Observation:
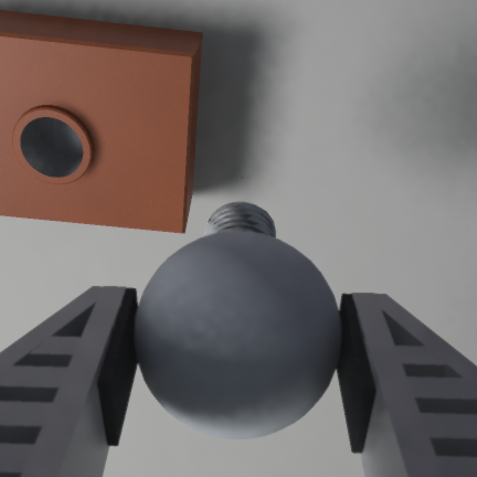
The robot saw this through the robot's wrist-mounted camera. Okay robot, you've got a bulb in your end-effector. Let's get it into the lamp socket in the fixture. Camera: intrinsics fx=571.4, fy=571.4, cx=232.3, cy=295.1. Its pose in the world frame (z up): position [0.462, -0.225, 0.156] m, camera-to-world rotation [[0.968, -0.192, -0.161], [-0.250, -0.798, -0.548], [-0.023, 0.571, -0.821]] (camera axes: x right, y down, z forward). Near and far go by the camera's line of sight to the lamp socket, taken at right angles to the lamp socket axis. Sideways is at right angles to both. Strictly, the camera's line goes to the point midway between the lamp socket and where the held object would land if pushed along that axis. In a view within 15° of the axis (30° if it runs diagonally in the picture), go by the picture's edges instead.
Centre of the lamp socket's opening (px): [51, 148]
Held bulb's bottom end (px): [240, 232]
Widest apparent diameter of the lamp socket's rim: 67 px
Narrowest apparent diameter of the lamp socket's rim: 55 px
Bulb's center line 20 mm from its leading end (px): [238, 289]
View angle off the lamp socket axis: 27°
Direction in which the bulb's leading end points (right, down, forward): [0.02, -0.57, 0.82]
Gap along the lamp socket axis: 29.9 mm
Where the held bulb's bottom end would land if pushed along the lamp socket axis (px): [241, 172]
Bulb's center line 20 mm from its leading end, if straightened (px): [238, 289]

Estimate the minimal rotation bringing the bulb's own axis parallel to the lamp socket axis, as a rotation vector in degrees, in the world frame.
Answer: [0, 0, 0]

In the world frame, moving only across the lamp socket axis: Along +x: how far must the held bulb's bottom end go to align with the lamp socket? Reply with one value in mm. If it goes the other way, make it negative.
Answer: -41.9

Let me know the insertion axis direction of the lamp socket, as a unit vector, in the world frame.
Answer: [0.00, 0.00, -1.00]

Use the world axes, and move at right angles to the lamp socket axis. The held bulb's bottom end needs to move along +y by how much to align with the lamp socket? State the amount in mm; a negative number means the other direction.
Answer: +16.5

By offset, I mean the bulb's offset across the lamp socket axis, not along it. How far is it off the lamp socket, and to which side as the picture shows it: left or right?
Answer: 43.0 mm to the right

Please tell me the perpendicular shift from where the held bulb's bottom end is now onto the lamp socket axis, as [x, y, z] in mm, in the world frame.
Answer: [-41.9, 16.5, 0.0]
